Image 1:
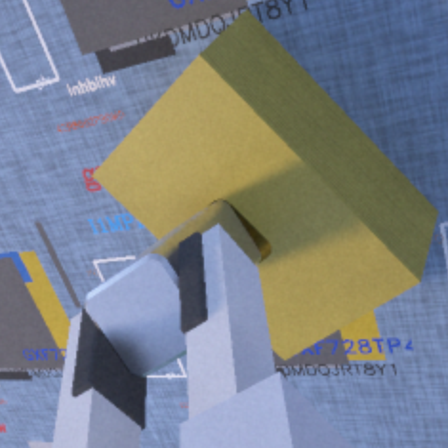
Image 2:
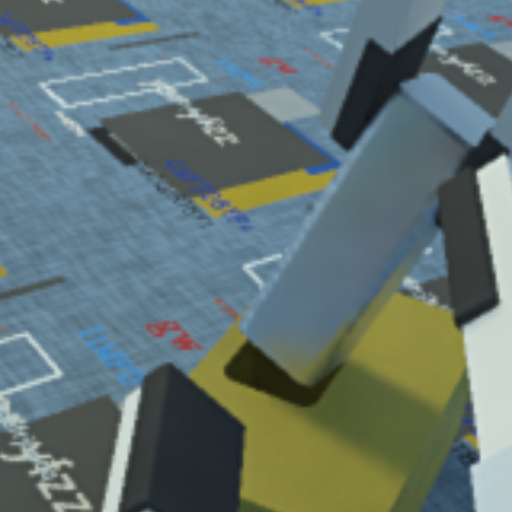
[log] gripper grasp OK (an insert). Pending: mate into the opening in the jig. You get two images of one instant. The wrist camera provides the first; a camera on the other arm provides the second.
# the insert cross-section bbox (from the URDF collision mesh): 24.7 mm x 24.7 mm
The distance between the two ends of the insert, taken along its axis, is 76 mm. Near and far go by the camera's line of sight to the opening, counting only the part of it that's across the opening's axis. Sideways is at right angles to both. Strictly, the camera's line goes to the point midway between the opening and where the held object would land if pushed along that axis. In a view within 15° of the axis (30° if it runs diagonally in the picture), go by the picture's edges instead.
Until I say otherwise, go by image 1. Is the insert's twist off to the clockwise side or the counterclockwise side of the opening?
clockwise
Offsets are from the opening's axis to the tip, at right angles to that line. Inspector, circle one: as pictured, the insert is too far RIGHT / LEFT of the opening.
Left
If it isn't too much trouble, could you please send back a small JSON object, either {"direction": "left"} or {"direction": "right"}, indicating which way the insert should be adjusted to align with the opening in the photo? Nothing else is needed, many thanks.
{"direction": "right"}
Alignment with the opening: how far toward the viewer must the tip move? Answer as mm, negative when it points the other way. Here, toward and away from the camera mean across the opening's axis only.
-0.6
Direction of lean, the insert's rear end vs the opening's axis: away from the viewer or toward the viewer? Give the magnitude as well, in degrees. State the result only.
toward, 21 degrees
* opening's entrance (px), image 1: (224, 242)
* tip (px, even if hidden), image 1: (214, 246)
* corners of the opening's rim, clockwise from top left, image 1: (173, 236), (221, 194), (277, 250), (226, 287)
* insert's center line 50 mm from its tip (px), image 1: (174, 288)
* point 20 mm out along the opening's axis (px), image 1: (203, 276)
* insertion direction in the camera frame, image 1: [0.39, -0.59, 0.71]
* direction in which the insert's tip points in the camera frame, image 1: [0.28, -0.30, 0.91]
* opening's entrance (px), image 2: (285, 365)
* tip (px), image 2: (291, 344)
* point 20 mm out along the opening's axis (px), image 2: (294, 303)
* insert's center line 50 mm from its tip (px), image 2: (393, 197)
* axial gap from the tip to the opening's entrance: 5.4 mm
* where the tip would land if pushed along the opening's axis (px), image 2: (288, 360)
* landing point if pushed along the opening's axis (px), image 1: (219, 238)
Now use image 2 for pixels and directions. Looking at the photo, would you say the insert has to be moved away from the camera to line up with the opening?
No
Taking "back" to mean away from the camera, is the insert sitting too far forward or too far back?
too far back
